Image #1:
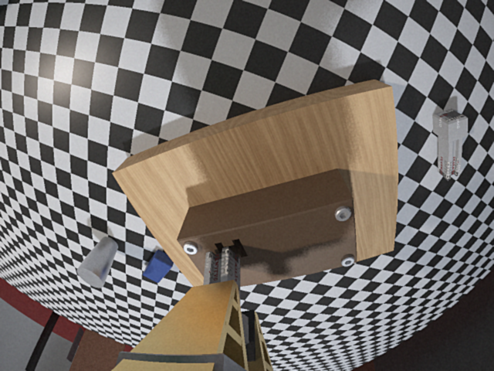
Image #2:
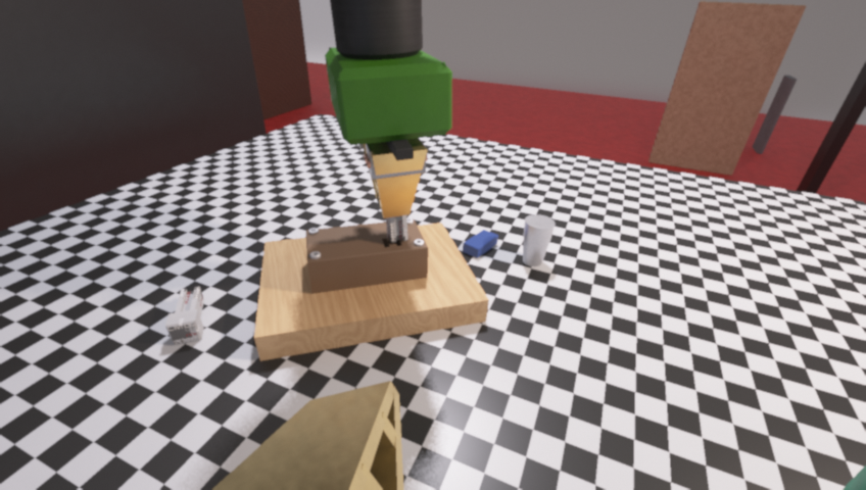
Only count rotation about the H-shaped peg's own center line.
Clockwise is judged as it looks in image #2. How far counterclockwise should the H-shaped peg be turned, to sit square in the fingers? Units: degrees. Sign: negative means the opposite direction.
-6
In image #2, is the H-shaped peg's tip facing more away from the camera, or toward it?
Away
